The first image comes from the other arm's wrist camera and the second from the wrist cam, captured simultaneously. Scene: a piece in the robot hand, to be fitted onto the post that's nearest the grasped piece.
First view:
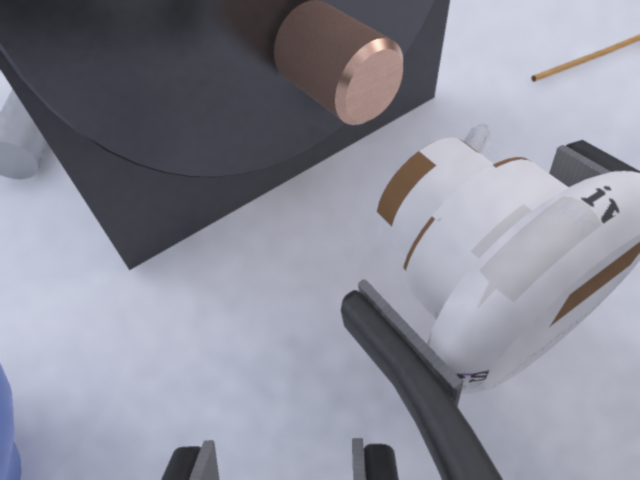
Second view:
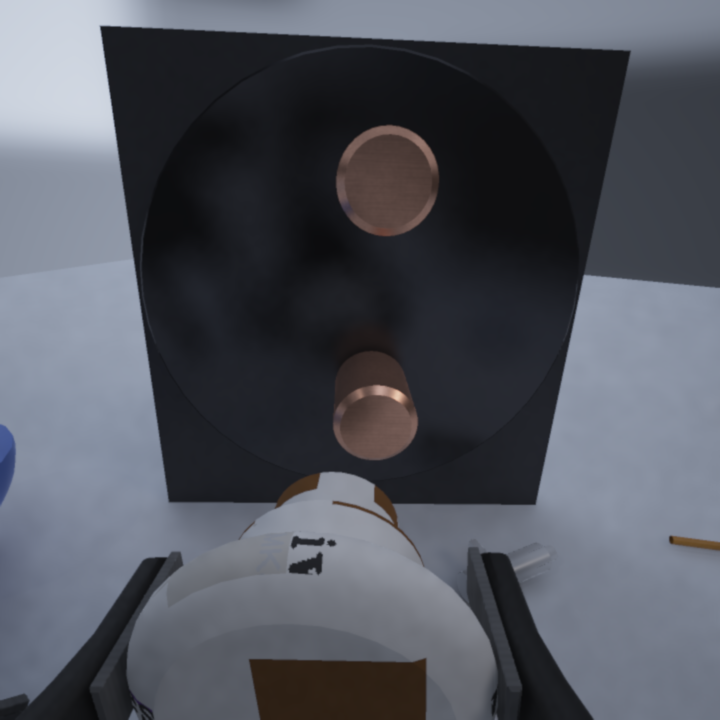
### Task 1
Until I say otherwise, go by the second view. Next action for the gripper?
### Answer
Tilt the piece's rear end 5° right, pivoting on its leading end. Move the piece 11.5 mm right and 8.0 mm closer to the camera. Then guide it straight on.
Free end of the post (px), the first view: (374, 87)
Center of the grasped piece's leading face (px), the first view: (422, 188)
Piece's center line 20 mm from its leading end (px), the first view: (481, 240)
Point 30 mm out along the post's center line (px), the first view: (457, 141)
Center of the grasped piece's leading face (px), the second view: (335, 524)
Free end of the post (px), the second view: (375, 427)
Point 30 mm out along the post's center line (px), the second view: (384, 492)
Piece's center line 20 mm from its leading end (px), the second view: (324, 596)
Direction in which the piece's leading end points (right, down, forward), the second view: [0.05, -0.35, 0.93]
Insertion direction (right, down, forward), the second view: [-0.03, -0.36, 0.93]
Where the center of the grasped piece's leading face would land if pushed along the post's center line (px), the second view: (337, 452)
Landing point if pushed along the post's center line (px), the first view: (344, 129)
